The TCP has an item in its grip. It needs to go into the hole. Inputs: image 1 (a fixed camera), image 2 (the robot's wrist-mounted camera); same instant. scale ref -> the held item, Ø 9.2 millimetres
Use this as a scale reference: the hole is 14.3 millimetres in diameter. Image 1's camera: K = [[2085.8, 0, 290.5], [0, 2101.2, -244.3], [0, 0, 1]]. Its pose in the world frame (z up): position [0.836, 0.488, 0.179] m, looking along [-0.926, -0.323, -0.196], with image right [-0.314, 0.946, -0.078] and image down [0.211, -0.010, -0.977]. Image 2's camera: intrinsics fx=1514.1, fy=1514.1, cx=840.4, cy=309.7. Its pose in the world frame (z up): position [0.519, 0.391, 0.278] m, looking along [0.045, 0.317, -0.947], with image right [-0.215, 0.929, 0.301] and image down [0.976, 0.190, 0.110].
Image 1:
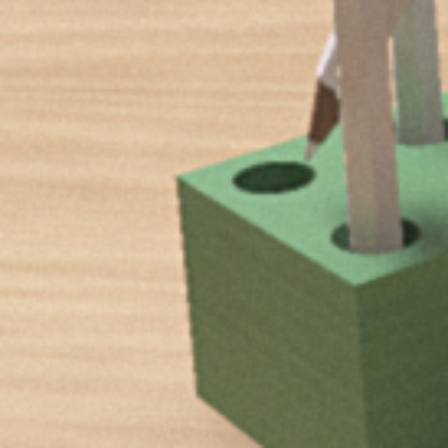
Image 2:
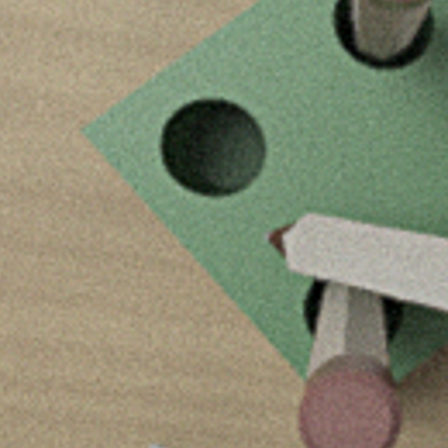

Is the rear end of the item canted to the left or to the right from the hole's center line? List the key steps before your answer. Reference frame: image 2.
Leading end at [267, 235]
30 mm back along its center line: [368, 258]
If it were straight, that would be at [253, 251]
The difference has a component of 113.8 px to the right
At about 8.49 px/mm, that's 113.8 / 8.49 = 13.4 mm
Its rear end leans asin(13.4 / 30) = 27° that way, so its leading end points to the left
So: Right

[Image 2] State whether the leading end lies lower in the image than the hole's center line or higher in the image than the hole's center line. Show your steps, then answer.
Leading end at [267, 235], hole at [213, 147]
Gap along the axis ≈ 8.1 mm
Pushed straight in, it lands at [270, 232]
Its miss has a component of 85.1 px toward the bottom of the picture
Scale that way ≈ 6.92 px/mm
Offset = 85.1 / 6.92 = 12.3 mm
So: Lower

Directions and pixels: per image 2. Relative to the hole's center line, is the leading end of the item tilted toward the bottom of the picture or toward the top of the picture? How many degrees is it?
Up, 3 degrees

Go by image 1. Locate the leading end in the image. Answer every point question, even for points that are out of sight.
[306, 159]

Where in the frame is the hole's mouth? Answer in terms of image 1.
[274, 177]

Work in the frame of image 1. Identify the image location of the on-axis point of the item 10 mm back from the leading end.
[329, 106]

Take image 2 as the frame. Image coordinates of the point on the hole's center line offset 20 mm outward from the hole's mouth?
[199, 149]

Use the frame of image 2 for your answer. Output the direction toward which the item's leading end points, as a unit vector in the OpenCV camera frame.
[-0.70, -0.13, 0.71]

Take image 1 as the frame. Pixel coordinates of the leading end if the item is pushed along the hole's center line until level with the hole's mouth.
[310, 206]
